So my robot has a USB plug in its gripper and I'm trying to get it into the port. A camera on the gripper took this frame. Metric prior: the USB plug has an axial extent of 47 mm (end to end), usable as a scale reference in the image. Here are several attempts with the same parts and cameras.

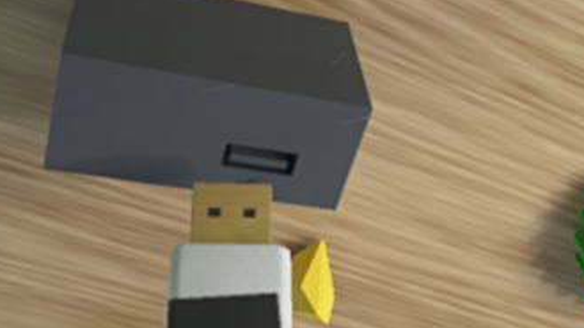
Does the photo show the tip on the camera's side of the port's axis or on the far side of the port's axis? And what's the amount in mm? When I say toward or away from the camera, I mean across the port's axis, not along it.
0.6 mm to the camera's side
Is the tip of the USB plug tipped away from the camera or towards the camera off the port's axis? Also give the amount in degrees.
15 degrees towards
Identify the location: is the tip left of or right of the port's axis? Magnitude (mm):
4.8 mm left
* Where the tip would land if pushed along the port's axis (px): (230, 159)
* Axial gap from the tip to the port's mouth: 8.4 mm

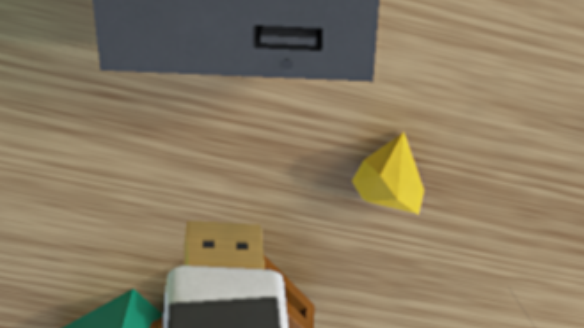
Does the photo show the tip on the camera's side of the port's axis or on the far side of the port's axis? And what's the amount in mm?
22.4 mm to the far side
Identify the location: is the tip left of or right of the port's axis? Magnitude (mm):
6.3 mm left
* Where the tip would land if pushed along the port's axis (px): (238, 136)
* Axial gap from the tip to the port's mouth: 27.2 mm

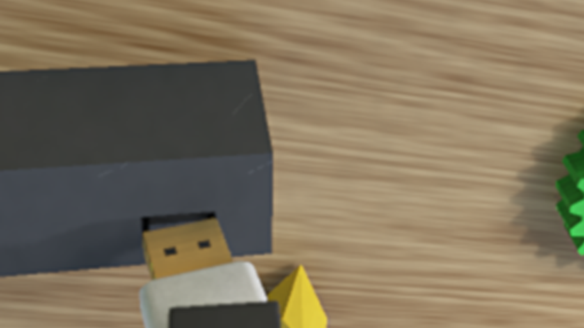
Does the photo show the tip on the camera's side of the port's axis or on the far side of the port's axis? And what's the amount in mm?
2.0 mm to the camera's side
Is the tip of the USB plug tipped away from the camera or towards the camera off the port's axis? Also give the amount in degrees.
0 degrees
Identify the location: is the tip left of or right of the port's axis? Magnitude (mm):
0.1 mm right
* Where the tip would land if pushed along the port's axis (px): (179, 215)
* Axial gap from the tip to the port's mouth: 4.8 mm

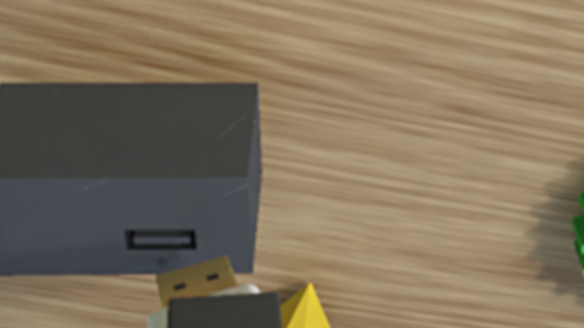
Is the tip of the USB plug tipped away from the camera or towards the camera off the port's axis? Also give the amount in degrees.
17 degrees away
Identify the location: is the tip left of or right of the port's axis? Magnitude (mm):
6.6 mm right
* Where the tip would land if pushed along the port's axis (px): (199, 240)
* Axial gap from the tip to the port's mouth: 8.8 mm

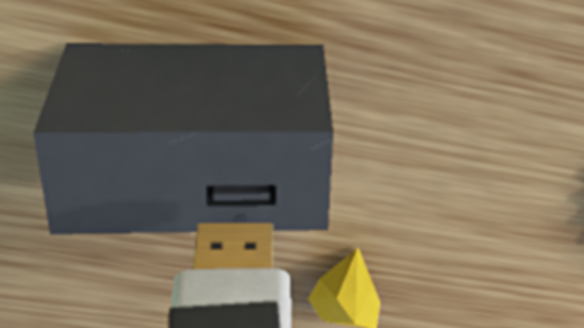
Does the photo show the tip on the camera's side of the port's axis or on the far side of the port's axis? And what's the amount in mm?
1.5 mm to the camera's side
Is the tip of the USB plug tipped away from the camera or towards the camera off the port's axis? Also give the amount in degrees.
0 degrees
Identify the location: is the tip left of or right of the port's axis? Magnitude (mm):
0.8 mm left
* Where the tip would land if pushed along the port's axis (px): (236, 189)
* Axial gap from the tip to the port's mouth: 11.5 mm

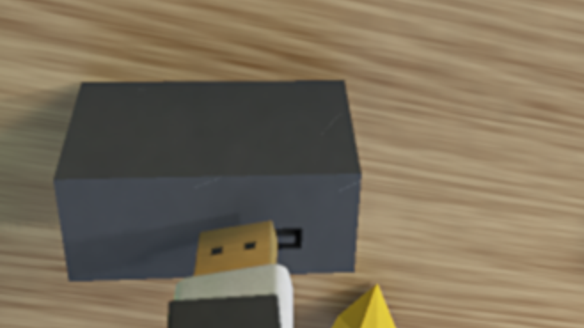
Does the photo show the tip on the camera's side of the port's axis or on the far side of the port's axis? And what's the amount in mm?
4.1 mm to the camera's side
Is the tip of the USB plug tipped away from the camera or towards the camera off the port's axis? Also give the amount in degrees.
1 degree away
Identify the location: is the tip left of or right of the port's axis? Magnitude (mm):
4.6 mm left
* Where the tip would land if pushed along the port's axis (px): (238, 221)
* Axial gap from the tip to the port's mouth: 3.6 mm
